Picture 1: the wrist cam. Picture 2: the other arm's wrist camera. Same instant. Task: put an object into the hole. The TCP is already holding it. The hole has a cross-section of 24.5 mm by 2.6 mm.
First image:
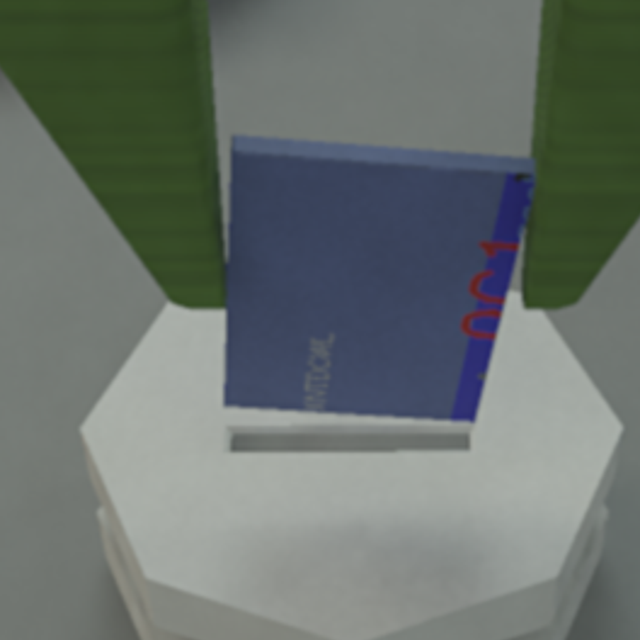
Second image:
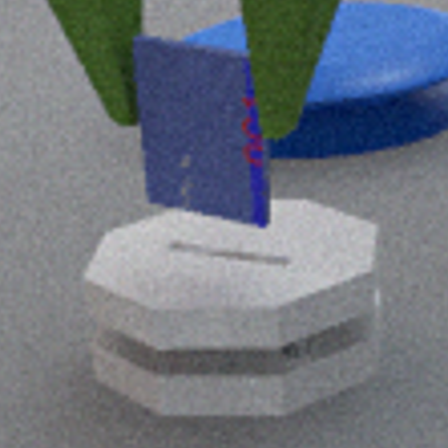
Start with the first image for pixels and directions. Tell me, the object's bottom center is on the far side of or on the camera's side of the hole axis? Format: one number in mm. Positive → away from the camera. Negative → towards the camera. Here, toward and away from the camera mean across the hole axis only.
-5
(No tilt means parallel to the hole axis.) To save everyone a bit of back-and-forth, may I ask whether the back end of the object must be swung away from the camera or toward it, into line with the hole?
Away
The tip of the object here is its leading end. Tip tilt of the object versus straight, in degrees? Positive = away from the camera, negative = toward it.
+8°
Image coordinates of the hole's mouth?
[350, 438]
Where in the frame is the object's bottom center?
[349, 407]
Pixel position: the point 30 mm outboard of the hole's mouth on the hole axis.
[347, 194]
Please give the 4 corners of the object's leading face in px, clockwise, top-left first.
[223, 390], [474, 406], [475, 424], [222, 408]
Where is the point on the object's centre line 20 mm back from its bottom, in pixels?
[370, 261]
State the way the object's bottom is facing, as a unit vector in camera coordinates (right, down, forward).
[-0.10, 0.45, 0.89]
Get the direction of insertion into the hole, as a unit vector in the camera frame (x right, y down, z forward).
[-0.01, 0.57, 0.82]
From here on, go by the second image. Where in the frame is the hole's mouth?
[226, 253]
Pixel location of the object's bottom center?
[208, 213]
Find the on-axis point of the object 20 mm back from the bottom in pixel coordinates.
[201, 110]
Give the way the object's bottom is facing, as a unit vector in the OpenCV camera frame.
[0.12, 0.83, 0.54]
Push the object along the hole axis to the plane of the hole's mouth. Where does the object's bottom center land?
[212, 264]
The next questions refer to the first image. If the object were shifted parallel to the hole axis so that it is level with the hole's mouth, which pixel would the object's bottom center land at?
[350, 477]
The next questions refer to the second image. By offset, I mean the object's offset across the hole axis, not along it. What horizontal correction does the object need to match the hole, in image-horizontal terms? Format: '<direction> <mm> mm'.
right 3 mm
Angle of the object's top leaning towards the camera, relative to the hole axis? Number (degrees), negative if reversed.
+9
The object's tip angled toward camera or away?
away
